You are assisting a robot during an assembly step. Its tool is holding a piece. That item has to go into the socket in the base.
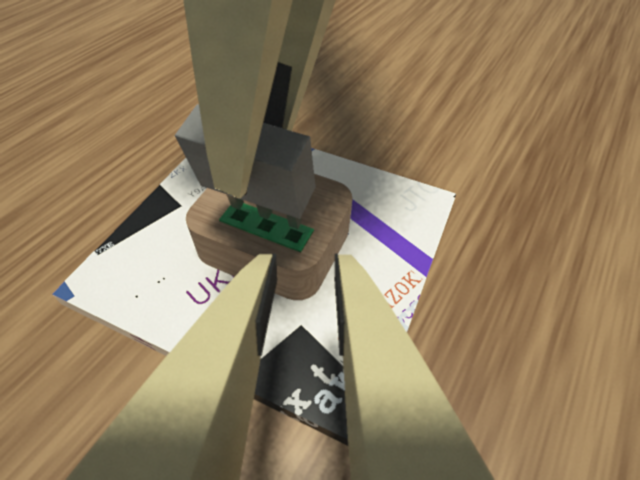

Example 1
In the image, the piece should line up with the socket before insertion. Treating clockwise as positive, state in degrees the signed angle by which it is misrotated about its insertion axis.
-2°

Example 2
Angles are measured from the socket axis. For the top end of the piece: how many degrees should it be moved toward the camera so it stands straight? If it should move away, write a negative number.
-9°

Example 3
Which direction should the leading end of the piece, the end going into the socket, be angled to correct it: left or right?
left

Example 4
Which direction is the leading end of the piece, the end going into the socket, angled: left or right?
right
